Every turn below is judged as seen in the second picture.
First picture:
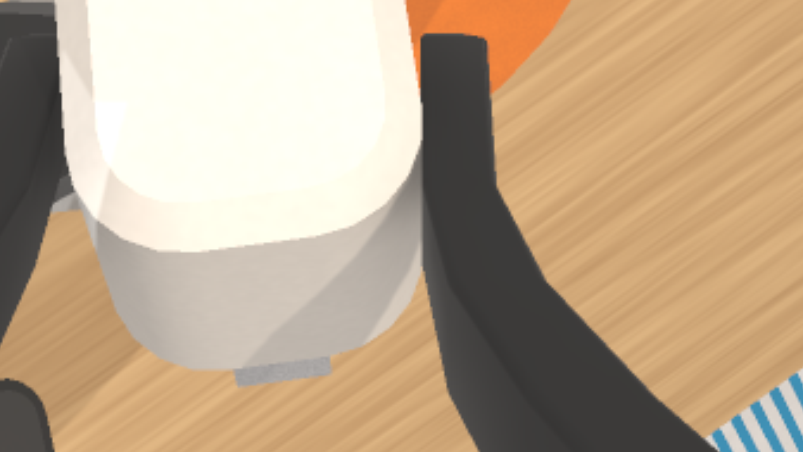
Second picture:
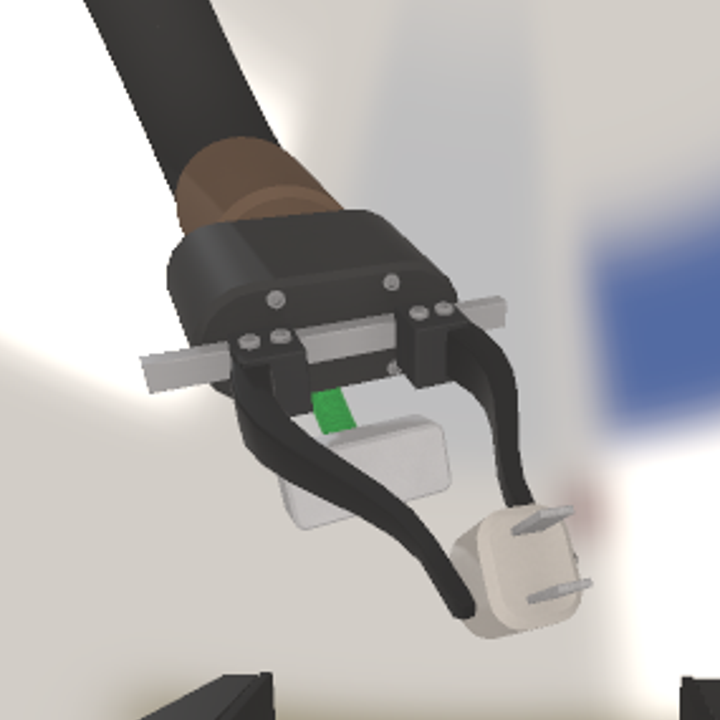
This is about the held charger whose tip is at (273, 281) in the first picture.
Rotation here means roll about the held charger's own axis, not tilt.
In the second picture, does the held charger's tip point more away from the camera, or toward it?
Toward
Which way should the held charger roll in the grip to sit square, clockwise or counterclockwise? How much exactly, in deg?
Counterclockwise, 8 degrees
